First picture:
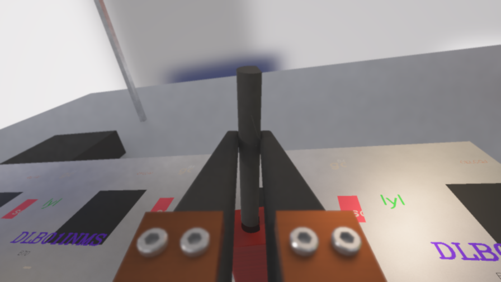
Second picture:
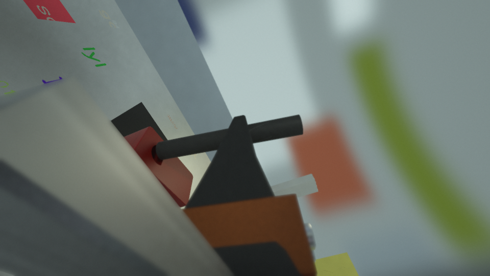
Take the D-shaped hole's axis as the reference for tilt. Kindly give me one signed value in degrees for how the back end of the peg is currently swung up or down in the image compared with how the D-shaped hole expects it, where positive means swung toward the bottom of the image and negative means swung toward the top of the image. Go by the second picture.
+10°
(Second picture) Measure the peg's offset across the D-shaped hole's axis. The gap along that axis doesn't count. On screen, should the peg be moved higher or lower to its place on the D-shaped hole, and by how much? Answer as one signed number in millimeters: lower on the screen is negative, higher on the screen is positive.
-2.1 mm
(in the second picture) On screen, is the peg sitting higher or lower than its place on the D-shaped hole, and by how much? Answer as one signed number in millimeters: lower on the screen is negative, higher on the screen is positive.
+2.1 mm
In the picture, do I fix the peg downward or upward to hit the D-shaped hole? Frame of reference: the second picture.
Fix it downward in the picture.
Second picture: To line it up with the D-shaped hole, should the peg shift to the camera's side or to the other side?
the camera's side
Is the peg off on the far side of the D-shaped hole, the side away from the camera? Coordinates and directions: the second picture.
Yes
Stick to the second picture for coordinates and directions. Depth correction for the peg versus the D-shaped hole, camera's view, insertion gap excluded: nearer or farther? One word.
nearer
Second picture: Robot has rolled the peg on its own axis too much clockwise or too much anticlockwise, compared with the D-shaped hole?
anticlockwise
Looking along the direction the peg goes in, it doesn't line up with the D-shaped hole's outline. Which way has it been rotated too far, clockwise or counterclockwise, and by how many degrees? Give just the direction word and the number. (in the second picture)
counterclockwise 11
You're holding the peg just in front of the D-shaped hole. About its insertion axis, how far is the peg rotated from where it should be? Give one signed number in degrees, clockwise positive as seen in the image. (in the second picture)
-11°
